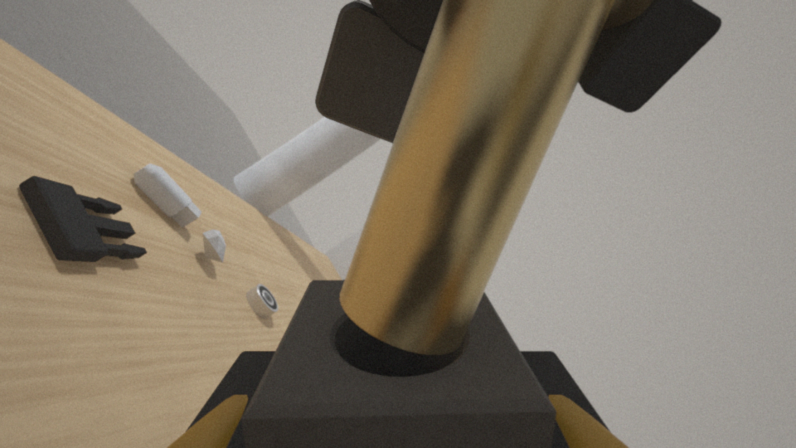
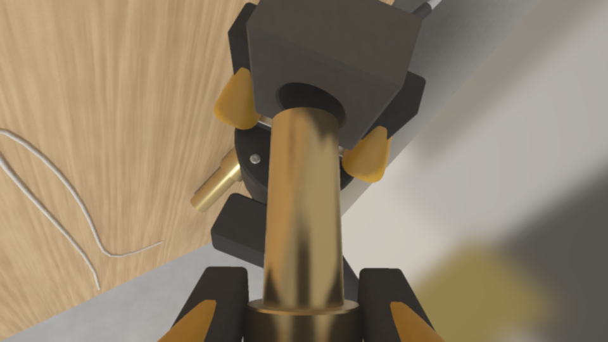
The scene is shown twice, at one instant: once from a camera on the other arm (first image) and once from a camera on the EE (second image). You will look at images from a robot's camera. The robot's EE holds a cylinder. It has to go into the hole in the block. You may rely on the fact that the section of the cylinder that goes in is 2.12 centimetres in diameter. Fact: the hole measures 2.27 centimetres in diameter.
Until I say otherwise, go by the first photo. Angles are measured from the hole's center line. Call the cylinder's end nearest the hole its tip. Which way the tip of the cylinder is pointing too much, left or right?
It points too much to the left.
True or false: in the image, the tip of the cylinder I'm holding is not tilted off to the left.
False
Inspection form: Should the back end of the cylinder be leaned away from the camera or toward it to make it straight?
The back end should be leaned 2° toward the camera.
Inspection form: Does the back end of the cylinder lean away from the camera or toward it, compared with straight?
The back end leans 2° away from the camera.
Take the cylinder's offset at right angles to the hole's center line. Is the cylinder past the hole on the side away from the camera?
No
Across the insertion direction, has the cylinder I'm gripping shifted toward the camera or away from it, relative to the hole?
It has shifted toward the camera.
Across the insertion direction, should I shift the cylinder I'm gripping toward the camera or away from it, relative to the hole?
I should shift it away from the camera.
